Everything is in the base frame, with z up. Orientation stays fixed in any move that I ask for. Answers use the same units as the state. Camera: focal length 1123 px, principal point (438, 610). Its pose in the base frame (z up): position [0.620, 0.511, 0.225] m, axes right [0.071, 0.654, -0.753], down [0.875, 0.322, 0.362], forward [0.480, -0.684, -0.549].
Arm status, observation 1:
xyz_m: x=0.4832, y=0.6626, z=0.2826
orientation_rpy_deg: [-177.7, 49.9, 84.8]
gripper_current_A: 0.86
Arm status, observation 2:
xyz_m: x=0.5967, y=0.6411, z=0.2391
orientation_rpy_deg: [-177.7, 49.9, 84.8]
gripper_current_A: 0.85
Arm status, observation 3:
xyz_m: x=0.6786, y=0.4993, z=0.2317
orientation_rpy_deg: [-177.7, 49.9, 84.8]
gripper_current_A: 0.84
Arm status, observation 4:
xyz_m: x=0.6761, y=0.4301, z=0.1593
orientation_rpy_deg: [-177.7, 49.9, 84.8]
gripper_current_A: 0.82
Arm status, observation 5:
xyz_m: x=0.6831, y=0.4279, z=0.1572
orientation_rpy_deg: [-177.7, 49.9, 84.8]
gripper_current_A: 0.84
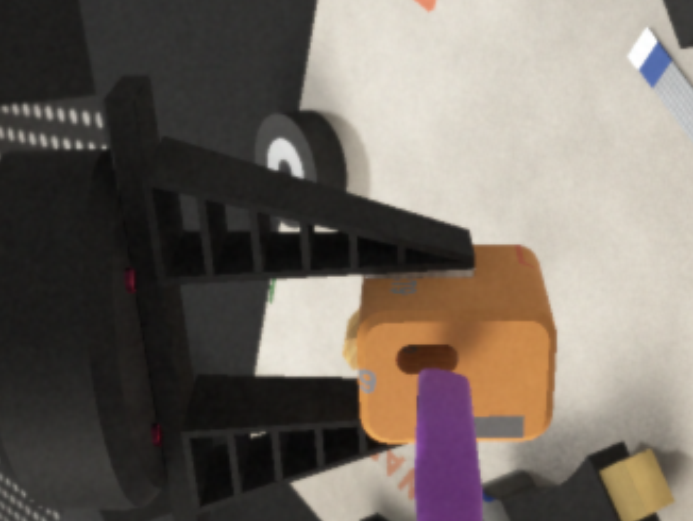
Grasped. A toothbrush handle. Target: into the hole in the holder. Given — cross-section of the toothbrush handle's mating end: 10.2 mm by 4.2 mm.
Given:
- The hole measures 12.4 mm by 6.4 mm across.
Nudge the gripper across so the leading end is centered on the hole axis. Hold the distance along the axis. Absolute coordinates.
x=0.6801, y=0.4263, z=0.1597
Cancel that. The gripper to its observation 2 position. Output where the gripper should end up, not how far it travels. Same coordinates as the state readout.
x=0.5967, y=0.6411, z=0.2391
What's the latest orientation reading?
[-177.7, 49.9, 84.8]
